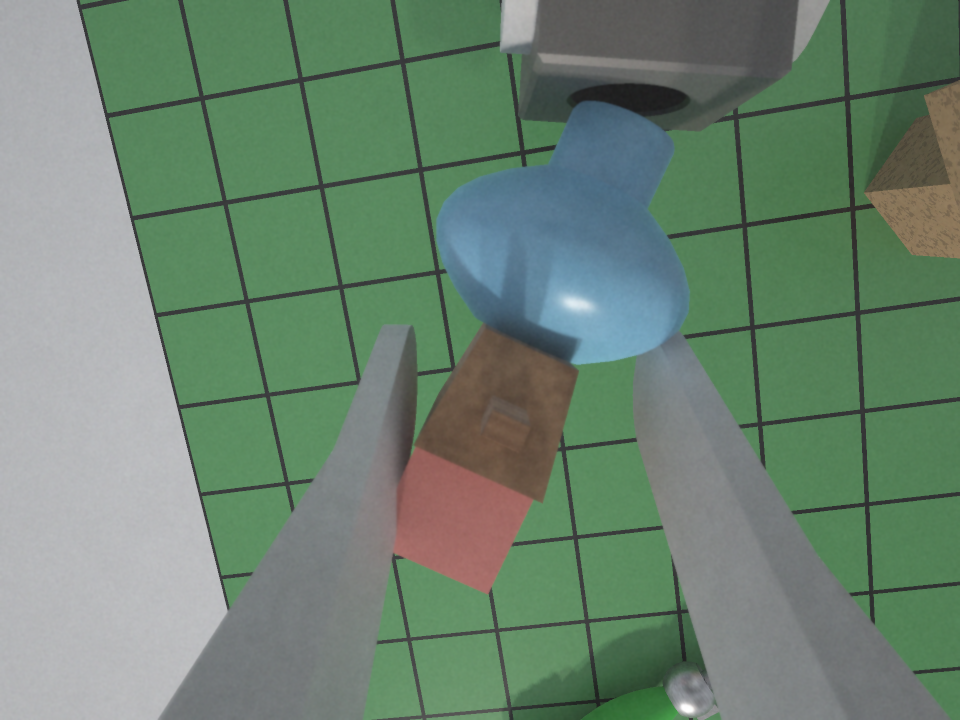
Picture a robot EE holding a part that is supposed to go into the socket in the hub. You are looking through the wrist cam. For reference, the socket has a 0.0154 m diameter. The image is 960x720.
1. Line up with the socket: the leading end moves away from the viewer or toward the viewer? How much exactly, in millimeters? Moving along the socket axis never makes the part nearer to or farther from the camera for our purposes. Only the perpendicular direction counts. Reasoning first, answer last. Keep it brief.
Leading end at (625, 127), socket at (627, 101)
Gap along the axis ≈ 3.4 mm
Pushed straight in, it lands at (627, 101)
Its miss has a component of 0.0 px toward the viewer
Scale that way ≈ 2.06 px/mm
Offset = 0.0 / 2.06 = 0.0 mm
Answer: 0.0 mm

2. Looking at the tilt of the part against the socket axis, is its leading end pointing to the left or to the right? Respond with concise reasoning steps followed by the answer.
Leading end at (625, 127)
50 mm back along its center line: (474, 450)
If it were straight, that would be at (597, 480)
The difference has a component of 122.3 px to the left
At about 6.87 px/mm, that's 122.3 / 6.87 = 17.8 mm
Its rear end leans asin(17.8 / 50) = 21° that way, so its leading end points to the right
Answer: right
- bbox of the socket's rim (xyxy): [570, 84, 685, 116]
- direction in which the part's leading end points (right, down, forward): [0.41, -0.90, -0.11]
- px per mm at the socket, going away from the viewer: 2.1
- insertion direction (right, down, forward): [0.06, -0.99, -0.11]
